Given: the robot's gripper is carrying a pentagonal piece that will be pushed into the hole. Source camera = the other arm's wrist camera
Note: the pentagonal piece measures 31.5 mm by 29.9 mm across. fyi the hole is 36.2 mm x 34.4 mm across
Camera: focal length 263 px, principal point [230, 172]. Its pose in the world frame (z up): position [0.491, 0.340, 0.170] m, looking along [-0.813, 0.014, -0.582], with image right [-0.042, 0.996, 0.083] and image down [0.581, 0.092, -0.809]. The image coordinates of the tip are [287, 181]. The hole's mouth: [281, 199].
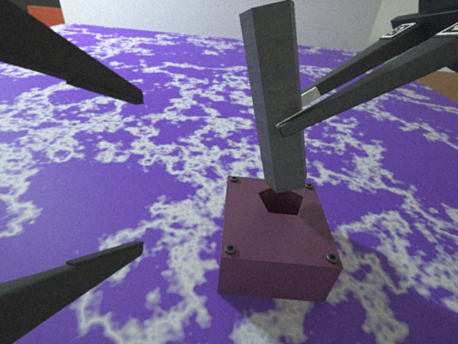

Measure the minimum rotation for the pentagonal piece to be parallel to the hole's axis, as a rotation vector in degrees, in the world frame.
[-16, 9, 0]
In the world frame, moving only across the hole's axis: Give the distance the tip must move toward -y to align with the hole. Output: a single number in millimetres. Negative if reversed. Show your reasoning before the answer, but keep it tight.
Move to the right ≈ -0.5 mm, along [0.28, 0.96, 0.00]
Move further from the camera ≈ -0.3 mm, along [-0.96, 0.28, 0.00]
y: -0.5 × 0.96 + -0.3 × 0.28 = -0.6 mm
Final answer: 0.6
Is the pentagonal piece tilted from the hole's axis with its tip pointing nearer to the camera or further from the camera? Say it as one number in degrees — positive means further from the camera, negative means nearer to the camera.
-5
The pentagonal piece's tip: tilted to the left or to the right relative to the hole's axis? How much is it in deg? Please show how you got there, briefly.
Tip at [287, 181]
50 mm back along its center line: [279, 113]
If it were straight, that would be at [304, 117]
The difference has a component of 25.1 px to the left
At about 1.61 px/mm, that's 25.1 / 1.61 = 15.6 mm
Its back end leans asin(15.6 / 50) = 18° that way, so its tip points to the right
Final answer: 18 deg right
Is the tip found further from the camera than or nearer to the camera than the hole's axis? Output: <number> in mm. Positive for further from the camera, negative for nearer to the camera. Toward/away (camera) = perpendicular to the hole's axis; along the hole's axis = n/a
0.3
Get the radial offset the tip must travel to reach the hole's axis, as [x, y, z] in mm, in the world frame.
[0.2, -0.6, 0.0]
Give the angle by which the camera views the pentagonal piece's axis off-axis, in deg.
61
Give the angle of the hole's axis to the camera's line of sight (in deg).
51
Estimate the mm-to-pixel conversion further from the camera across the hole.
0.8
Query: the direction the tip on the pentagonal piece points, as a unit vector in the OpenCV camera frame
[0.19, 0.88, 0.43]
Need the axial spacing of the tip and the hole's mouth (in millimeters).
17.9
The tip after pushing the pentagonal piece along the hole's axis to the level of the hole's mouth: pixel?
[282, 199]
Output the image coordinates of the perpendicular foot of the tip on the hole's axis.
[286, 181]
